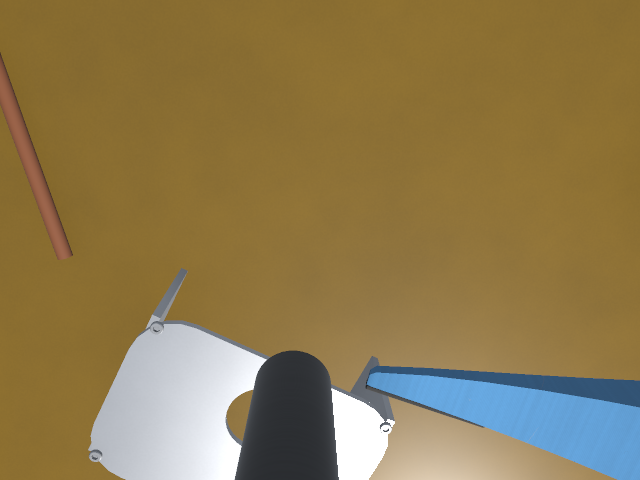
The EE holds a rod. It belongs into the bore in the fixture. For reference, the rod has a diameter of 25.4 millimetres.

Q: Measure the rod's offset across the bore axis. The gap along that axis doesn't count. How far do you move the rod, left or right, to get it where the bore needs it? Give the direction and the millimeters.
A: 9.8 mm left

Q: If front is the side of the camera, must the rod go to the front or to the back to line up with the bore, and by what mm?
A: To the back, 21.6 mm.

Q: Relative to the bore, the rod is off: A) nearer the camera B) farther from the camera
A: A

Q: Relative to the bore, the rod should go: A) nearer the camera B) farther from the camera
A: B

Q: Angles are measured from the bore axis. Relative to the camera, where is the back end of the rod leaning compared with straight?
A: Toward the camera

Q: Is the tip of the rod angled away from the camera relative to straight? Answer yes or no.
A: yes

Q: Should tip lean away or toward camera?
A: toward
